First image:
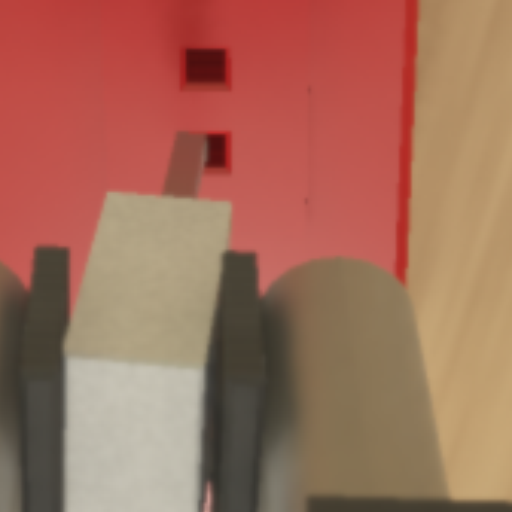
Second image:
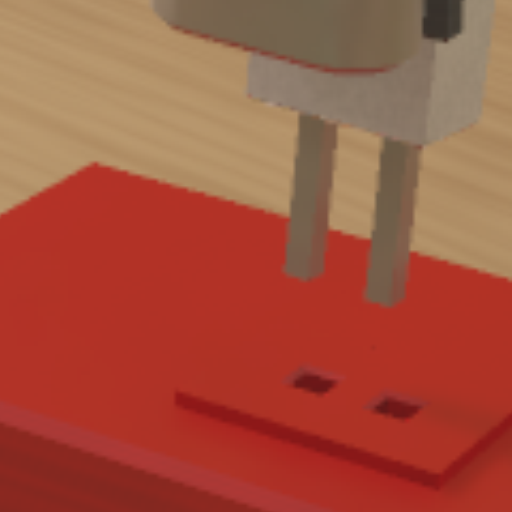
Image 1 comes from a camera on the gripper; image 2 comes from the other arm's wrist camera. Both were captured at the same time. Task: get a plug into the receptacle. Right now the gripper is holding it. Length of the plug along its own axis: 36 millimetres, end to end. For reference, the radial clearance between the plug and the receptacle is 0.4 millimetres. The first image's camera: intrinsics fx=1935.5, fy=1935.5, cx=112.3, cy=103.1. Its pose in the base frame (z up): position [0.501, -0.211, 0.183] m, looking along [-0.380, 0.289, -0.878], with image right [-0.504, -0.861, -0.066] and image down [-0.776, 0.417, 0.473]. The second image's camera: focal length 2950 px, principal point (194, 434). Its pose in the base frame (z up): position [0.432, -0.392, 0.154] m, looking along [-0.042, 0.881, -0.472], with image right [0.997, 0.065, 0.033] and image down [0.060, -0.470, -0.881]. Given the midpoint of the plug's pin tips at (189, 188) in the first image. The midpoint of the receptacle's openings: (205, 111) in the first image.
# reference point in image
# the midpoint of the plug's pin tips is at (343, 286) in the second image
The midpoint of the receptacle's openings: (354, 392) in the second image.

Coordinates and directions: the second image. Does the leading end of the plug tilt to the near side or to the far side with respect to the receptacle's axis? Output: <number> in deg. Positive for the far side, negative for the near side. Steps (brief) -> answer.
If it were straight, the plug would be seen about 65° from end-on
It's seen about 69° from end-on
Its back end leans 69 - 65 = 4° to the far side, so its leading end points to the near side
Answer: -4
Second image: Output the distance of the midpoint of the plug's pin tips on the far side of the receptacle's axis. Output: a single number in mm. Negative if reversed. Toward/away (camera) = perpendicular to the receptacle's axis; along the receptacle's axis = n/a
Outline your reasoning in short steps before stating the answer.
The second image: leading end at (343, 286), receptacle at (354, 392)
The first image: leading end at (189, 188), receptacle at (205, 111)
Let g be the gap along the axis, d the offset away from the second image's camera, and s the offset to the right in the second image
s ≈ -1.5 mm
In the second image it looks 8.8 mm out along the axis: 0.89 g + 0.46 d = 8.8
In the first image it looks -1.0 mm across the axis (right is positive): -0.86 d - 0.51 s = -1.0
Solving: g = 8.8 mm, d = 2.1 mm
Answer: 2.1
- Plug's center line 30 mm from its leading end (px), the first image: (141, 413)
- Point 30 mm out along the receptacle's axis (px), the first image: (196, 314)
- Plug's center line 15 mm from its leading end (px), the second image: (361, 116)
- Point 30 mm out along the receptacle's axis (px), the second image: (376, 57)
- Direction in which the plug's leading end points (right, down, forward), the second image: [-0.08, 0.91, 0.42]
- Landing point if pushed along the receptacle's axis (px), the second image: (337, 379)
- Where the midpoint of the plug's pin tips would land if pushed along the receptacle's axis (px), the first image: (192, 135)
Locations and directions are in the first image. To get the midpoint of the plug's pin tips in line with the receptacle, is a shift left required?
No
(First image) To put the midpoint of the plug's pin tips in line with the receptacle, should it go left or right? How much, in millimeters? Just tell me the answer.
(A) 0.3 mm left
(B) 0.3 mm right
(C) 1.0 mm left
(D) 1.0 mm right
D
